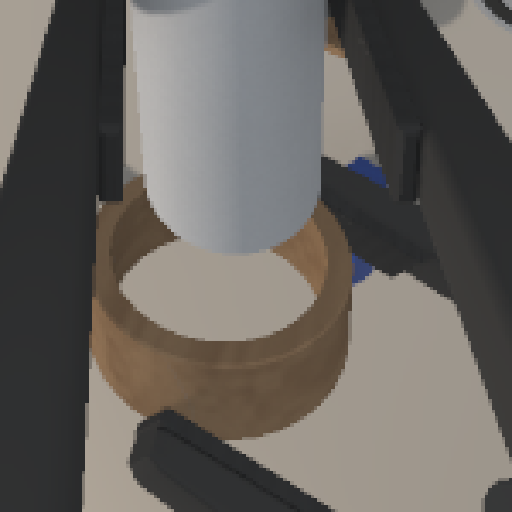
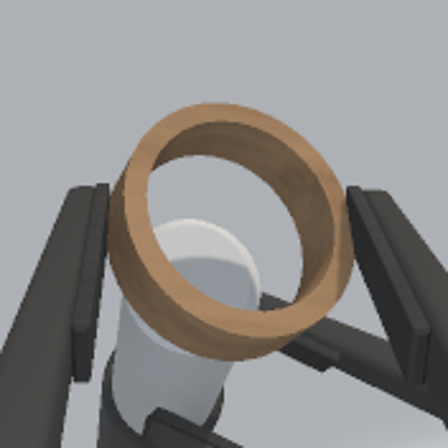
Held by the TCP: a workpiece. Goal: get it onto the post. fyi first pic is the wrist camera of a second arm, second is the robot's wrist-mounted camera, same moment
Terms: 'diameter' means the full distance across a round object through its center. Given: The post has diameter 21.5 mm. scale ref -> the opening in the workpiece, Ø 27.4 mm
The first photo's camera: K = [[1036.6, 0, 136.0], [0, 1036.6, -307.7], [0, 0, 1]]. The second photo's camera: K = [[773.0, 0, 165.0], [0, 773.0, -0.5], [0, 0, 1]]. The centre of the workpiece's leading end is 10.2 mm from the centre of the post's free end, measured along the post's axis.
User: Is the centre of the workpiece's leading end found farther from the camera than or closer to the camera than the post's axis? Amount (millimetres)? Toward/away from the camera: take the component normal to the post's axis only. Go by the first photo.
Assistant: 1.6 mm closer
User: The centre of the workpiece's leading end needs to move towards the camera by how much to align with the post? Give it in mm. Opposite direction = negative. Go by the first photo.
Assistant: -1.6
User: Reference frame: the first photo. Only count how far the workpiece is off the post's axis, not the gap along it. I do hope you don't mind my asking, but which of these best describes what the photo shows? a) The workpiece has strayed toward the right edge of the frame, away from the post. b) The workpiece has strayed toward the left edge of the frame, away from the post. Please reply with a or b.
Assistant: b
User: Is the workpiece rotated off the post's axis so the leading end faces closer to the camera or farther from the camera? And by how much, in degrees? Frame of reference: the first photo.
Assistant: 12 degrees farther
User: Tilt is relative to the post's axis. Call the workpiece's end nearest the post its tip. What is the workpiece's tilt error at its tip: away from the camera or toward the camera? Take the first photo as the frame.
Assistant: The tip is off by 12° away from the camera.
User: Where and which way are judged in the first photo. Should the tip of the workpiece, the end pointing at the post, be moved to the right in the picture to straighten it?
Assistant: No
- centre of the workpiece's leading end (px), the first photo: (217, 248)
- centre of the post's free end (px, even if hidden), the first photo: (232, 183)
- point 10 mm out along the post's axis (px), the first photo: (233, 235)
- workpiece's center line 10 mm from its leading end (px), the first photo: (216, 312)
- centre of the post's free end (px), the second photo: (194, 277)
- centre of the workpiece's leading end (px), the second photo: (216, 239)
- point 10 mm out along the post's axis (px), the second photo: (201, 250)
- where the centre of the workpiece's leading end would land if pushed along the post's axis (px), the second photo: (207, 268)
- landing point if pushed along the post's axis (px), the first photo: (215, 195)
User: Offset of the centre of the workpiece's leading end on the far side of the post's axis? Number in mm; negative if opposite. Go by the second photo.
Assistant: 2.1
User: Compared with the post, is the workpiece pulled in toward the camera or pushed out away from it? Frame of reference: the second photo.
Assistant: Pushed out
